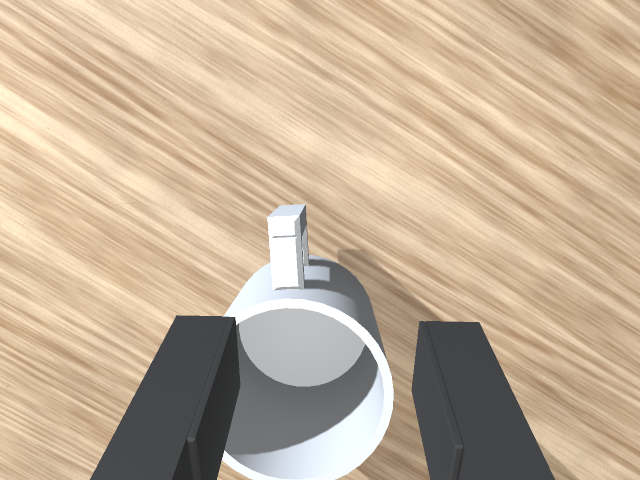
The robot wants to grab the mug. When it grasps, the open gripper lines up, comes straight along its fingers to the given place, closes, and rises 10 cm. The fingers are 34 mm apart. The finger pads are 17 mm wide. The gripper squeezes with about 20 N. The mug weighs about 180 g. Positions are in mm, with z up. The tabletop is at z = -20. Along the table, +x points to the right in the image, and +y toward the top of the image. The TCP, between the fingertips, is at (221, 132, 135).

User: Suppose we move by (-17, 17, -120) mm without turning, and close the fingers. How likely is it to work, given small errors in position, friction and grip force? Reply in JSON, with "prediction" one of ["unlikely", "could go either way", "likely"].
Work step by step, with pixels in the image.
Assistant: Open fingertips: (250, 203) and (329, 205)
Their height above the table: 35 mm
Way in: clear.
The fingers overlap it by 35 mm from their tips.
Width at the pads: 12 mm
Once gripped, the pads press on it head-on.
Weight: about 180 g
Center of mass: (298, 335)
The pads can hold that.
Answer: {"prediction": "likely"}

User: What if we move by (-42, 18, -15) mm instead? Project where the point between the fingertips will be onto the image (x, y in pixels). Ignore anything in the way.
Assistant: (133, 247)

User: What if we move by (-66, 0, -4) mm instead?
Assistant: (2, 343)

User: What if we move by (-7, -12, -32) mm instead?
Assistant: (302, 348)

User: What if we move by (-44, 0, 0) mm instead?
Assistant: (99, 352)

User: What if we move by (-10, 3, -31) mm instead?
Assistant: (289, 296)

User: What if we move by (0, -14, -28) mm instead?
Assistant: (327, 363)

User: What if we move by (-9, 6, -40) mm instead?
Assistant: (294, 274)
